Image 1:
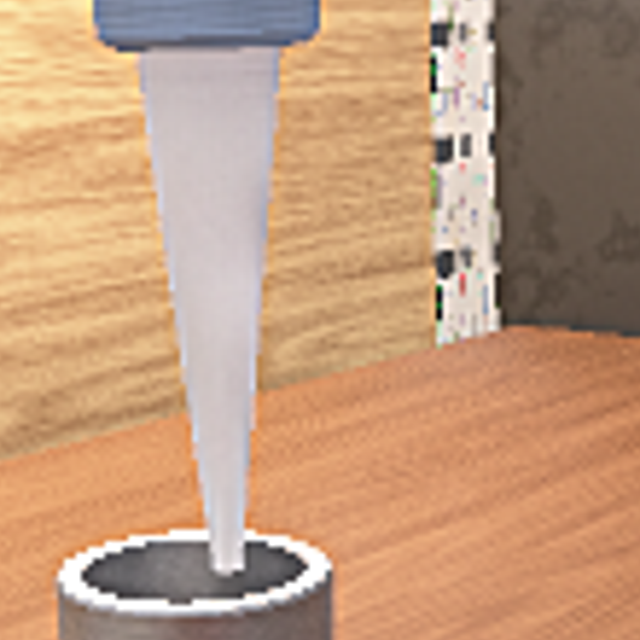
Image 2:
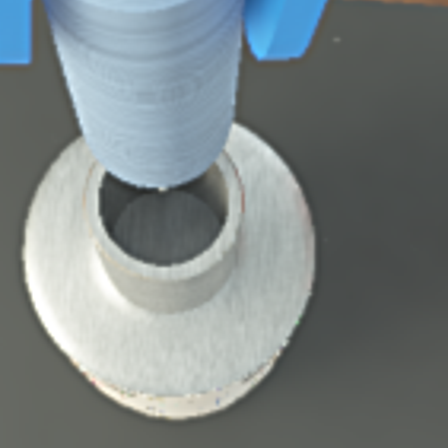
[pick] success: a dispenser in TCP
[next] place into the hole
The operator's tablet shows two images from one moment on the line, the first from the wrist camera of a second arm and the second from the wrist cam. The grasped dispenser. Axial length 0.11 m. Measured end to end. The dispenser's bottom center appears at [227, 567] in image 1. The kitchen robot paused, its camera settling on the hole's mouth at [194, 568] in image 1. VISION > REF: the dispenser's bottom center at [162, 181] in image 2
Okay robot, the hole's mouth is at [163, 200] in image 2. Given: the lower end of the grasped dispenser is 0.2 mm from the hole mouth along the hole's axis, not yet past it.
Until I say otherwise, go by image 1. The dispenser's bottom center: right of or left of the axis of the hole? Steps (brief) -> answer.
Bottom at [227, 567], hole at [194, 568]
Gap along the axis ≈ 0.2 mm
Pushed straight in, it lands at [227, 569]
Its miss has a component of 33.3 px right
Scale that way ≈ 12.81 px/mm
Offset = 33.3 / 12.81 = 2.6 mm
So: right
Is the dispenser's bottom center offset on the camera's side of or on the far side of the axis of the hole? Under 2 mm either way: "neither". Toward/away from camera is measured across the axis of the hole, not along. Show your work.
Bottom at [227, 567], hole at [194, 568]
Gap along the axis ≈ 0.2 mm
Pushed straight in, it lands at [227, 569]
Its miss has a component of 2.4 px towards the camera
Scale that way ≈ 3.72 px/mm
Offset = 2.4 / 3.72 = 0.6 mm
So: neither
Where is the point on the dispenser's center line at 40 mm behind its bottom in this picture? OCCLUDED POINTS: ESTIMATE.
[208, 49]
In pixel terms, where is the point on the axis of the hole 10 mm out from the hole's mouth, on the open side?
[188, 444]
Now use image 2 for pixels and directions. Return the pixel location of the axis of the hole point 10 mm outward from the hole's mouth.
[161, 187]
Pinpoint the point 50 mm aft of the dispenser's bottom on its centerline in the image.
[154, 94]
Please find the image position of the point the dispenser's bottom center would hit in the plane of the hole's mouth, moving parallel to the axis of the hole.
[162, 181]
